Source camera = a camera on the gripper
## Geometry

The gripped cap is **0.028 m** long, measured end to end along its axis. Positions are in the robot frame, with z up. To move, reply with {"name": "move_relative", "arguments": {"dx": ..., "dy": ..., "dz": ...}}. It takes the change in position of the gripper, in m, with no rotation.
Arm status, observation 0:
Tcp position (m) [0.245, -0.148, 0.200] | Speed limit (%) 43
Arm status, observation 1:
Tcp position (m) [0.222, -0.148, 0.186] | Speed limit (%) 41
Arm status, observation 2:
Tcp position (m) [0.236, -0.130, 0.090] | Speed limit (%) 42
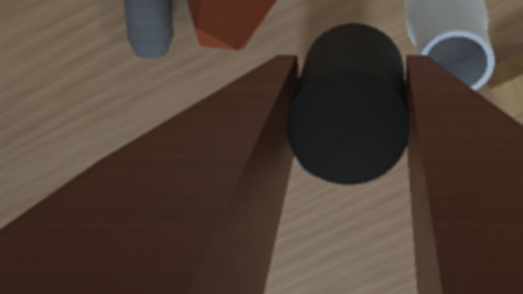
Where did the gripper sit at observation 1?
[0.222, -0.148, 0.186]
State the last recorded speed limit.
42%
